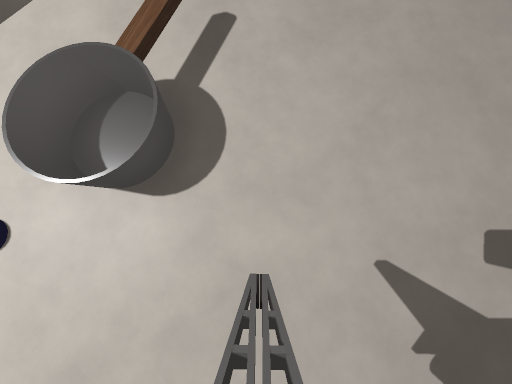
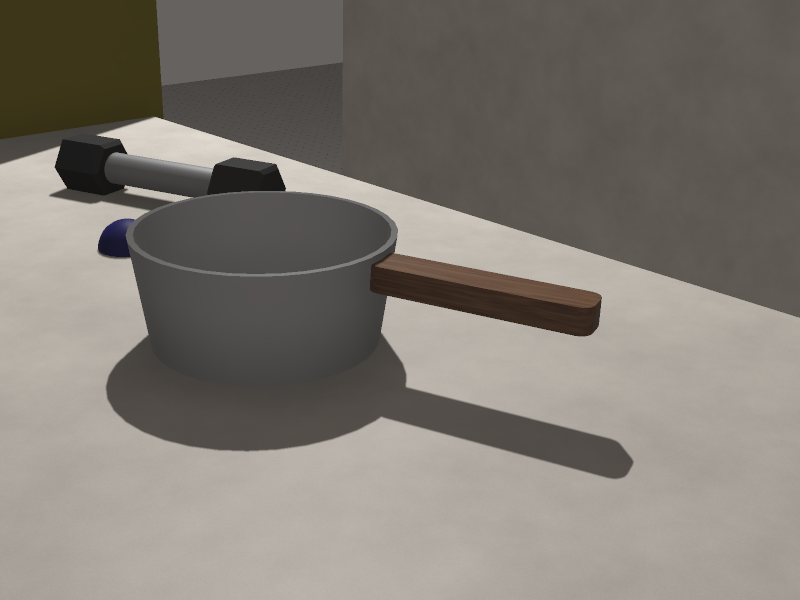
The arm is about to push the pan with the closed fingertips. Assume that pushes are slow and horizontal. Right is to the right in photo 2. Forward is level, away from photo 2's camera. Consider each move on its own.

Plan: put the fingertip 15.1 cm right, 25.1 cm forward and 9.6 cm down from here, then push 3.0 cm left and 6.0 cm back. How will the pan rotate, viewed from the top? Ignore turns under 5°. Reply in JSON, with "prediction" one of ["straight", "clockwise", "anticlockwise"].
{"prediction": "anticlockwise"}

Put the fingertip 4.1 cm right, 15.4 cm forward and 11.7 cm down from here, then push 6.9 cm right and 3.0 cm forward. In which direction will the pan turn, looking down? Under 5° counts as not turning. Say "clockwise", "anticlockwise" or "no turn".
clockwise

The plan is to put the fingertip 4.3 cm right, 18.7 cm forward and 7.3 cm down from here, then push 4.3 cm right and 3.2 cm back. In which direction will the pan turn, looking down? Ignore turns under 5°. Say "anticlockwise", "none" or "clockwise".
anticlockwise
